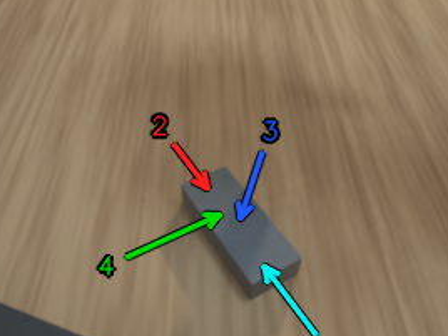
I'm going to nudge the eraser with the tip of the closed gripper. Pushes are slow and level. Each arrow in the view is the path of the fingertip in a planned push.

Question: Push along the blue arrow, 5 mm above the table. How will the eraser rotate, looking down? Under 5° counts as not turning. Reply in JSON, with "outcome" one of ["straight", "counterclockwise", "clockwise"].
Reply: {"outcome": "counterclockwise"}
